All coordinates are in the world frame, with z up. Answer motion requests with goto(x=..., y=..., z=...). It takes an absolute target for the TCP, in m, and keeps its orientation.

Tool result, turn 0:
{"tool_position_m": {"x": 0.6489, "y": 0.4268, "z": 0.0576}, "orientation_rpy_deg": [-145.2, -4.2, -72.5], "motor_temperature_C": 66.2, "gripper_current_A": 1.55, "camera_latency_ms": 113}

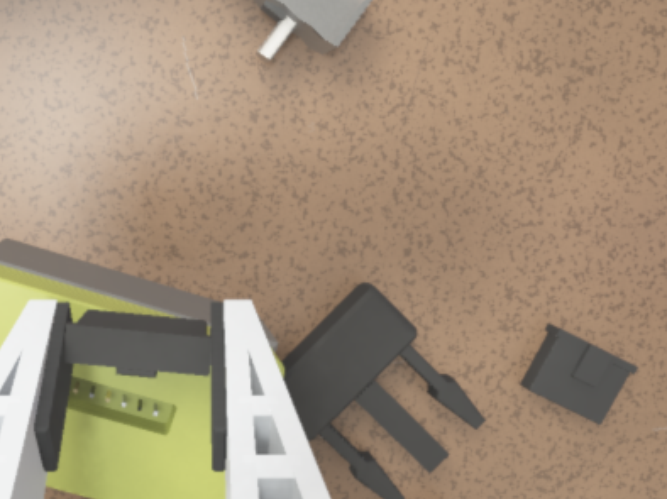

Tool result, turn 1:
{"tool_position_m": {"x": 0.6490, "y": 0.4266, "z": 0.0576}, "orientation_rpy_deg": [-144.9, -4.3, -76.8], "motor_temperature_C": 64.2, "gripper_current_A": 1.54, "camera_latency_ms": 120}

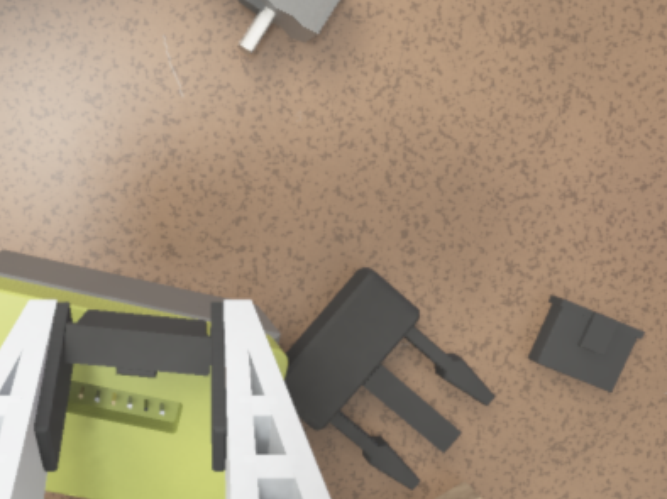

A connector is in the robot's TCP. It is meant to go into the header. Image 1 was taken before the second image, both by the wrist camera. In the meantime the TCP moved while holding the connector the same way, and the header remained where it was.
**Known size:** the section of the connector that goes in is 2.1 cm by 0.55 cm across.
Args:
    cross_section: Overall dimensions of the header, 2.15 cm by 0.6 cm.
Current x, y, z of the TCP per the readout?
{"x": 0.6490, "y": 0.4266, "z": 0.0576}
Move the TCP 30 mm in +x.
goto(x=0.6790, y=0.4266, z=0.0576)
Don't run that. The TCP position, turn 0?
{"x": 0.6489, "y": 0.4268, "z": 0.0576}
